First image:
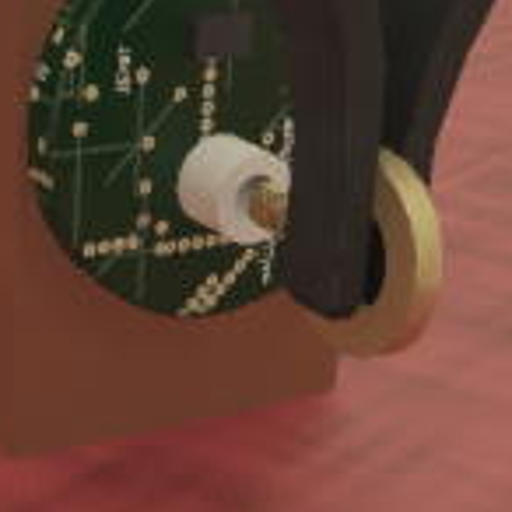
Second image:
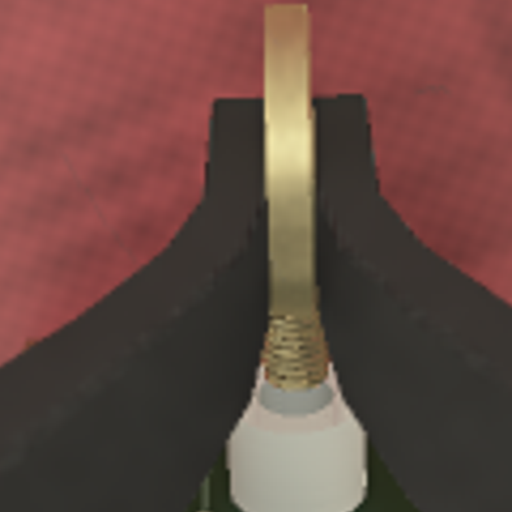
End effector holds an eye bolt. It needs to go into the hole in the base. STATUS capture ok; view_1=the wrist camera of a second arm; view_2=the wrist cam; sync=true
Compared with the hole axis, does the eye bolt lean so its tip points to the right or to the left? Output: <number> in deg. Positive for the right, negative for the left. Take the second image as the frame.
0
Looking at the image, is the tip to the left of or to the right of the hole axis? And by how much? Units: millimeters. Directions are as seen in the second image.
0 mm
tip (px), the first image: x=263, y=203
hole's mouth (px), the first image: x=255, y=199
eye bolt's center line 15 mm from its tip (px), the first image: x=347, y=246
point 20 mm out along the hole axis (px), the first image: x=367, y=256
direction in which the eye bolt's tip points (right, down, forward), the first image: [-0.49, -0.43, 0.76]
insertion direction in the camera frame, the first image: [-0.49, -0.43, 0.76]
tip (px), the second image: x=296, y=374
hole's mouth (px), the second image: x=295, y=394
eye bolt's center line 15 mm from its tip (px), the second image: x=291, y=190
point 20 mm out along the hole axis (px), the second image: x=288, y=147
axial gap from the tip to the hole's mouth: 2 mm
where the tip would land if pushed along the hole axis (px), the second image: x=297, y=394
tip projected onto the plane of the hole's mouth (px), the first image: x=255, y=199
